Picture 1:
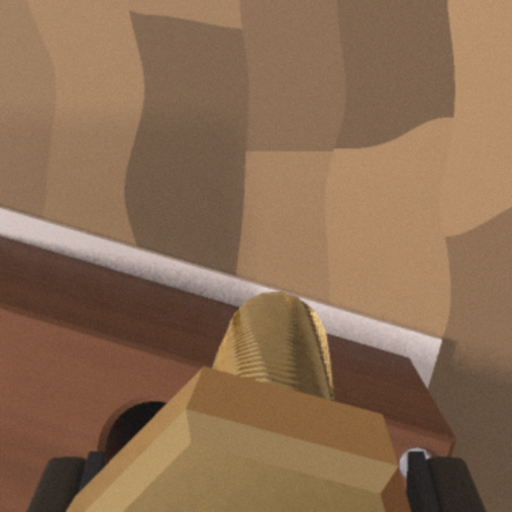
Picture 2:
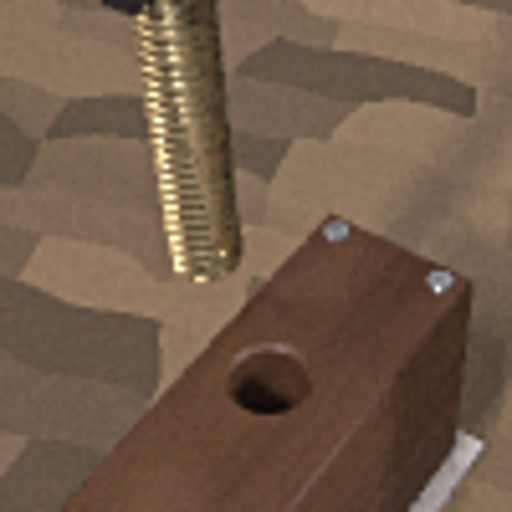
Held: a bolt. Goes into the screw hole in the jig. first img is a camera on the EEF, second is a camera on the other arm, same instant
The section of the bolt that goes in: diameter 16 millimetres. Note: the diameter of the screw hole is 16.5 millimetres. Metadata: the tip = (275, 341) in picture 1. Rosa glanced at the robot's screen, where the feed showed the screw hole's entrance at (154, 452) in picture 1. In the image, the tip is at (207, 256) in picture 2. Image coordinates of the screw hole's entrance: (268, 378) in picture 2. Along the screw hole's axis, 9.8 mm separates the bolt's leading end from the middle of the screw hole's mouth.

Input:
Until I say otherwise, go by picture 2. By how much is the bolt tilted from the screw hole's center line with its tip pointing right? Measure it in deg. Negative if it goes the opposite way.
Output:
1
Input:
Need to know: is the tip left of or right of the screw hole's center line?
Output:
left
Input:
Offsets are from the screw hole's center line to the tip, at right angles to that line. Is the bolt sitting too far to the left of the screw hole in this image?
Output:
Yes
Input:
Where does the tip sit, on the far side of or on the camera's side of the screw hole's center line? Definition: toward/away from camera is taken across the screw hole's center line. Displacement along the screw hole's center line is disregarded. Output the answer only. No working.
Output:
far side
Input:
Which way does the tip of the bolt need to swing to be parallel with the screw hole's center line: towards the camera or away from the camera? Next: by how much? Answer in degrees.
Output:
towards, 1°
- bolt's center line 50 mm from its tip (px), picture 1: (267, 420)
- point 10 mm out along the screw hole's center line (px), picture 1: (147, 471)
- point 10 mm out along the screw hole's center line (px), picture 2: (266, 348)
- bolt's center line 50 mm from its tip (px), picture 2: (182, 77)
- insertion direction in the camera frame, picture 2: [-0.04, 0.59, 0.81]
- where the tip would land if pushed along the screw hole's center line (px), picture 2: (210, 287)
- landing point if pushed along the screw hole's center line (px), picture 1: (275, 329)
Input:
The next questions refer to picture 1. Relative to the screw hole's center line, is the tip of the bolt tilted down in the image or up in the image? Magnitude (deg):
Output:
down, 1°
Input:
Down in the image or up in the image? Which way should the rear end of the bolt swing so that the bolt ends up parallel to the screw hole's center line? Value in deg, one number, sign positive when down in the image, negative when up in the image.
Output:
1
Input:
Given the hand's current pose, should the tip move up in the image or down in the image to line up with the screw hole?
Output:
down
